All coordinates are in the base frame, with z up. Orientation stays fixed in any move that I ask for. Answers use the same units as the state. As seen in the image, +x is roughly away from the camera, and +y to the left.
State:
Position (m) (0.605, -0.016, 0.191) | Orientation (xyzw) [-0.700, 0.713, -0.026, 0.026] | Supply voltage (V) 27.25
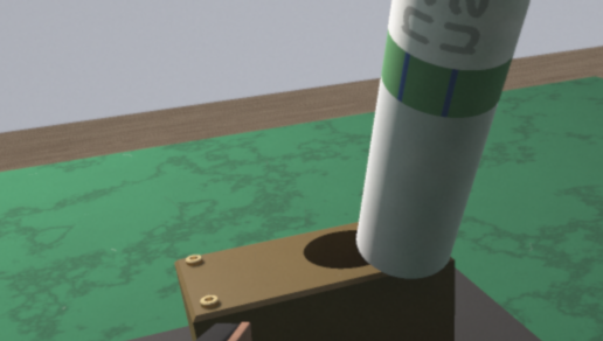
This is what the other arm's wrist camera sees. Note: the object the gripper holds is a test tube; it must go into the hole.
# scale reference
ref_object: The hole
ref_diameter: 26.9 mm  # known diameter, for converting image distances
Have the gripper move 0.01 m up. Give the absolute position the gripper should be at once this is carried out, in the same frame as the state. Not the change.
(0.605, -0.016, 0.201)
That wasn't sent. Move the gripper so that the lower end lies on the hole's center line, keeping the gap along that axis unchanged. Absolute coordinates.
(0.620, 0.001, 0.191)
